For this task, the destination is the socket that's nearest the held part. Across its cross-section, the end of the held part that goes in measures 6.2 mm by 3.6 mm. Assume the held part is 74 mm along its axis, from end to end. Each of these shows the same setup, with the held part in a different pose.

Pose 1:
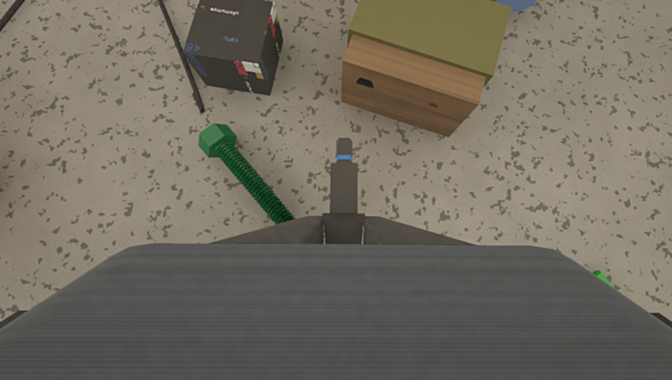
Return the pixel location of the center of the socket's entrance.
(365, 82)
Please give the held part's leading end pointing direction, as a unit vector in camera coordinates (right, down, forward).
[0.01, -0.98, 0.22]

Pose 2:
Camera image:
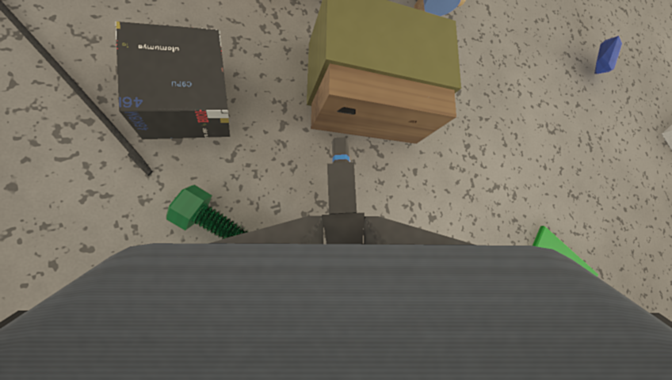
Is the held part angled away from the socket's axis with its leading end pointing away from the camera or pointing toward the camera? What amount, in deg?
1 deg toward
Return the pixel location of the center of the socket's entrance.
(347, 110)
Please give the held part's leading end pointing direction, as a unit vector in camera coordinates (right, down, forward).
[-0.05, -0.98, 0.20]

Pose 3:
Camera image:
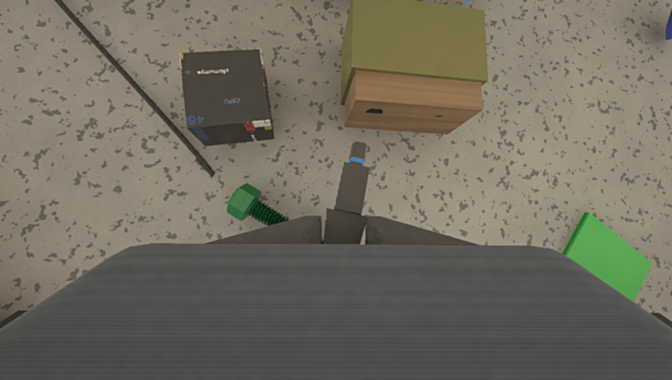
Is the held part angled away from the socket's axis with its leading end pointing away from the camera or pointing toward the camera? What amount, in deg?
11 deg away
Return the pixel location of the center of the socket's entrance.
(374, 111)
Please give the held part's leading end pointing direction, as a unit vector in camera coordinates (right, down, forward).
[0.18, -0.93, 0.32]

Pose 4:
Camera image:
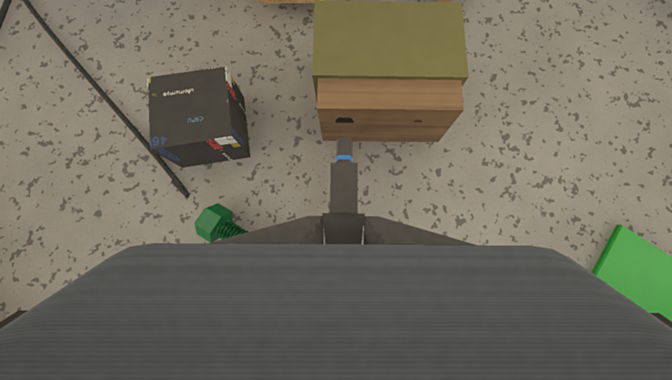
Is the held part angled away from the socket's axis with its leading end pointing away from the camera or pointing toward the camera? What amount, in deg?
0 deg
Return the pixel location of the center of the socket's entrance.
(344, 120)
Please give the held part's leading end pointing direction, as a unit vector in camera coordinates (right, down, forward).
[0.01, -0.98, 0.22]

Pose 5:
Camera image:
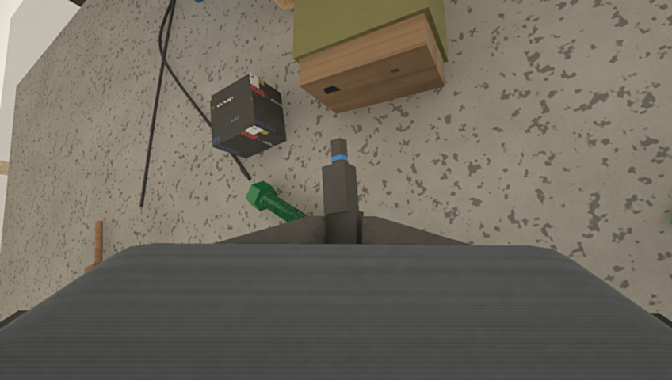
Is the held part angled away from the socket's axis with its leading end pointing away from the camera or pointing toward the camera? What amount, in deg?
4 deg away
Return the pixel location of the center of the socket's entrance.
(330, 89)
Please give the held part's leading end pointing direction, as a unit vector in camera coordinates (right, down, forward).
[-0.07, -0.97, 0.25]

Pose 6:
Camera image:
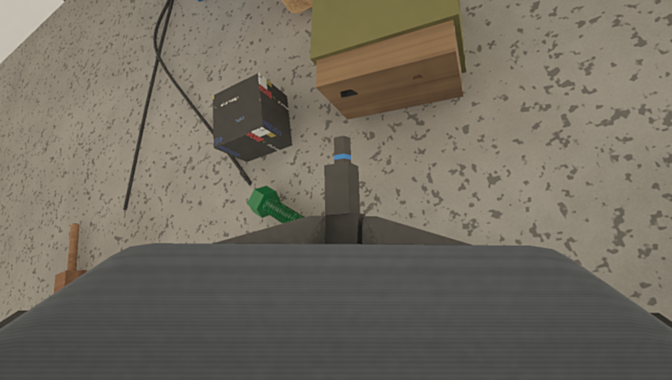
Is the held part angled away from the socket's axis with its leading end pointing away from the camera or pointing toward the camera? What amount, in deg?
5 deg toward
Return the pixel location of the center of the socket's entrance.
(347, 93)
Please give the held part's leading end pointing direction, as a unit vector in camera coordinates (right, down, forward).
[-0.03, -0.99, 0.15]

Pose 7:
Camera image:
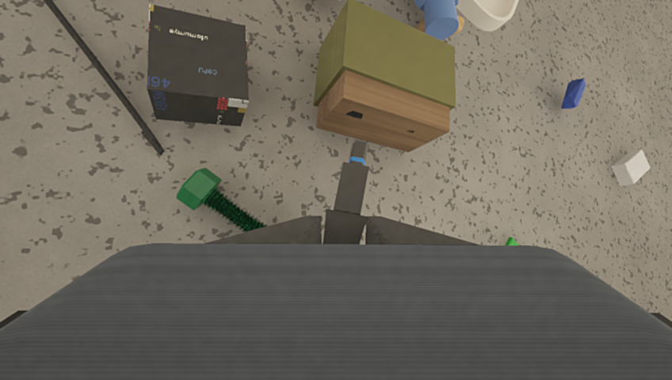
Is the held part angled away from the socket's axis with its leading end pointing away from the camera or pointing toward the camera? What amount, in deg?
3 deg away
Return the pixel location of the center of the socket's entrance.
(355, 114)
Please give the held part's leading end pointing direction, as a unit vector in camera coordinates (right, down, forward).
[0.18, -0.94, 0.29]

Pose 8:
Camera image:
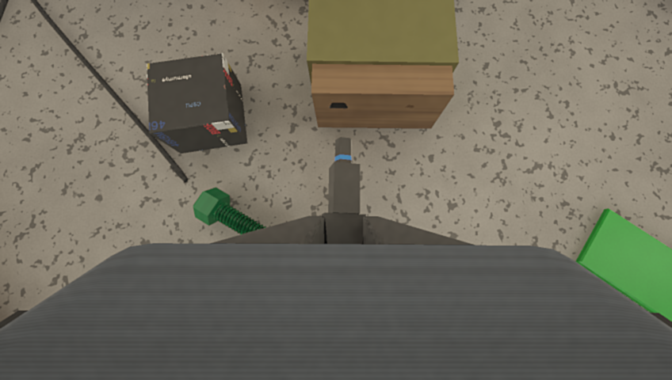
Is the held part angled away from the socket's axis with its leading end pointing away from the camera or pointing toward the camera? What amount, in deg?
0 deg
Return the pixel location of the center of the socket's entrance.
(338, 105)
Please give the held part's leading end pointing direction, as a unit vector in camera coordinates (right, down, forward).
[0.01, -0.98, 0.21]
